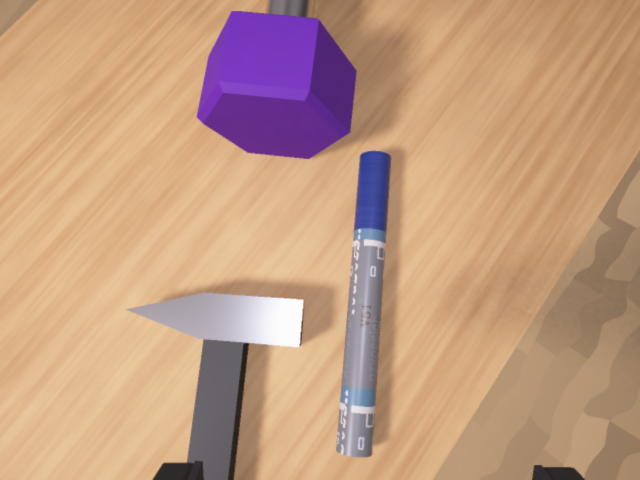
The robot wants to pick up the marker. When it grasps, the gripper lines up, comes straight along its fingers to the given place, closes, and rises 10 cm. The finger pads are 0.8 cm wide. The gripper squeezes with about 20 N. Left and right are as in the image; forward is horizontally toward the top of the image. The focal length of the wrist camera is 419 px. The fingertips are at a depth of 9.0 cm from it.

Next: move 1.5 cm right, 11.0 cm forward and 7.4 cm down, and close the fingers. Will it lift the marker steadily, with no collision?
No.

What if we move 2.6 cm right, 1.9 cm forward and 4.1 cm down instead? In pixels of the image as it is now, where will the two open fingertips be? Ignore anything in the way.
(322, 367) and (542, 369)
